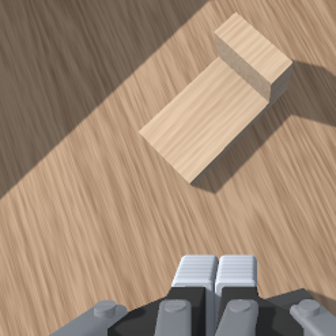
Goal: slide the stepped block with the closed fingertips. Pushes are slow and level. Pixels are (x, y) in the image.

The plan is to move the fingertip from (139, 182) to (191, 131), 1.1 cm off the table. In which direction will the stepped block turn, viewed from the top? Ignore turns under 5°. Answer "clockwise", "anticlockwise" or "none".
none
